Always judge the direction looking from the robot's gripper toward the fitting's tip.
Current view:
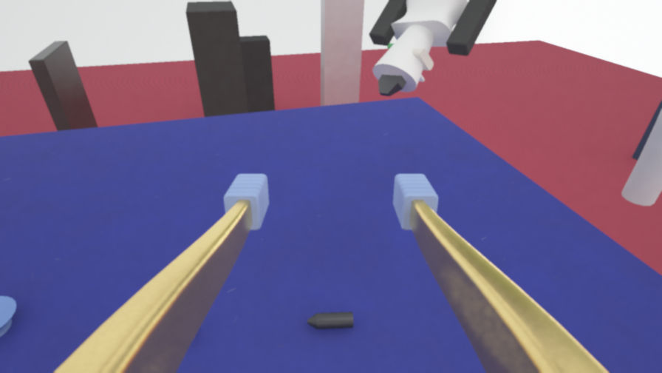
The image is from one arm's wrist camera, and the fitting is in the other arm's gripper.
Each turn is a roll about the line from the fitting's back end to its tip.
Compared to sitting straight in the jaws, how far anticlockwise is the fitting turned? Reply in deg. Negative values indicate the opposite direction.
-12
